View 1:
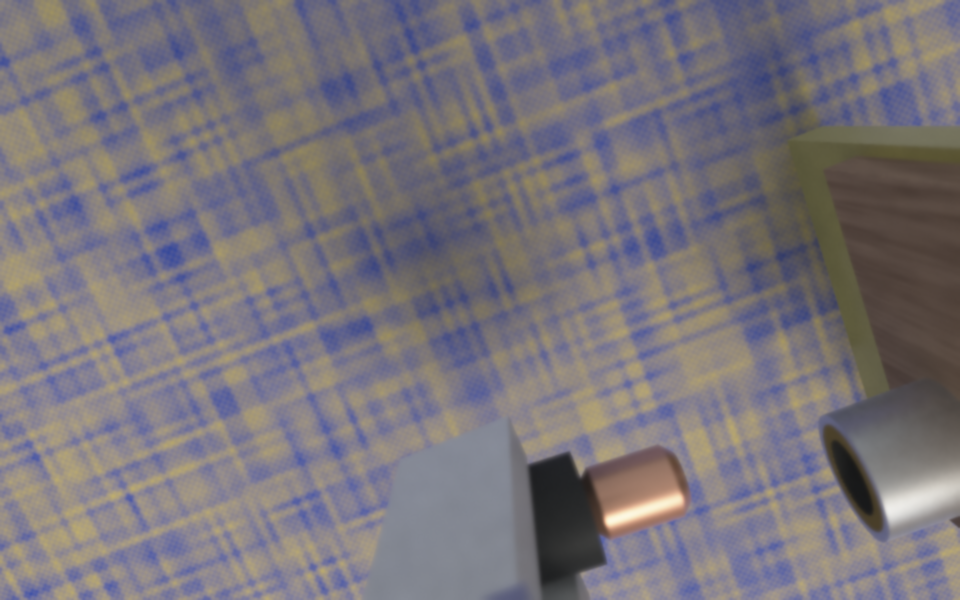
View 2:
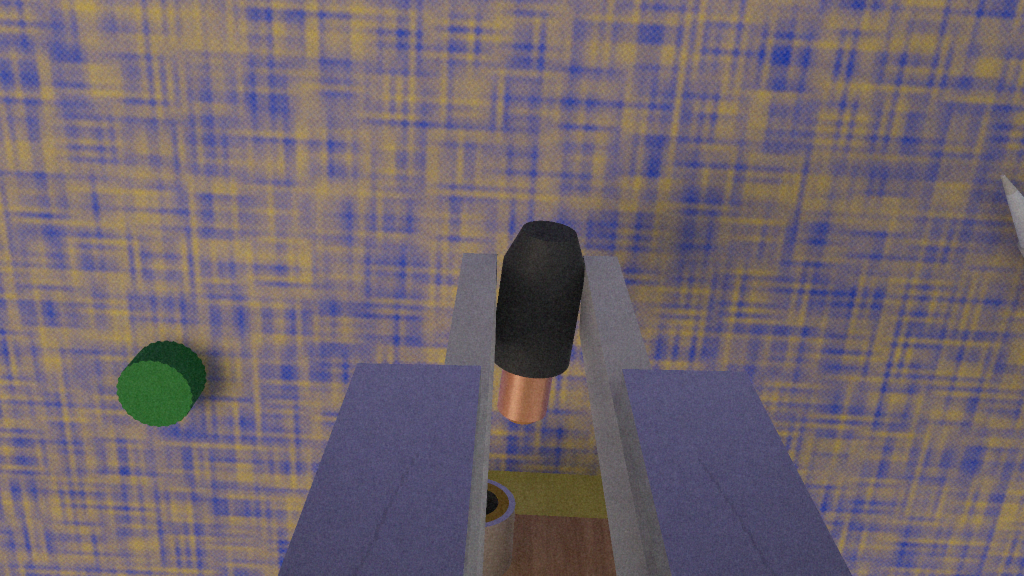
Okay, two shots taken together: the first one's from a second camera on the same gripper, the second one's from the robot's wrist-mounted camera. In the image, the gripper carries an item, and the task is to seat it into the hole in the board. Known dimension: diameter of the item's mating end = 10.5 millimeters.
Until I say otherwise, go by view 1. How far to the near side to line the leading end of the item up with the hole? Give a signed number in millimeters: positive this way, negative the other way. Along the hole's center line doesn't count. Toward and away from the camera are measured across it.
-4.8
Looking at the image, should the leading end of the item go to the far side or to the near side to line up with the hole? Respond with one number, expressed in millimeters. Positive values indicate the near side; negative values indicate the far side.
-4.8
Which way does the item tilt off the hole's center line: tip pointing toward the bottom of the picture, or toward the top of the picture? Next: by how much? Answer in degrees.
2 degrees down
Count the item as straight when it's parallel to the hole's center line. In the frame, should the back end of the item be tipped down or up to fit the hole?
down
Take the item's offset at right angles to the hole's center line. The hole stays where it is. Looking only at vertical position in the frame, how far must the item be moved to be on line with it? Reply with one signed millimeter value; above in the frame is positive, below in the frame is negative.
-8.0 mm
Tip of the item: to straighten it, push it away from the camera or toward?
Toward
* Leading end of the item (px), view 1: (680, 476)
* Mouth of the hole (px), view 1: (851, 477)
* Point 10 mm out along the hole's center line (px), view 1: (785, 501)
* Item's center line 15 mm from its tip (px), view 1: (580, 508)
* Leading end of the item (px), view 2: (520, 414)
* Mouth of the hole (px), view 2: (472, 501)
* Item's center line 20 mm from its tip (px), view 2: (533, 331)
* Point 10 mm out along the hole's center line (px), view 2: (474, 462)
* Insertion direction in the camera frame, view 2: [-0.05, 0.92, 0.38]
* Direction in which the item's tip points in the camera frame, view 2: [-0.13, 0.90, 0.43]
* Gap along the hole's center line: 22.7 mm
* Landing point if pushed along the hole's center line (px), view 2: (514, 504)
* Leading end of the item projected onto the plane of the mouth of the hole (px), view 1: (834, 420)
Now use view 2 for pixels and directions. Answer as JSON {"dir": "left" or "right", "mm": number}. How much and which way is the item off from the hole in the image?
{"dir": "right", "mm": 9.3}
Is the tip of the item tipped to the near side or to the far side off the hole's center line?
Far side
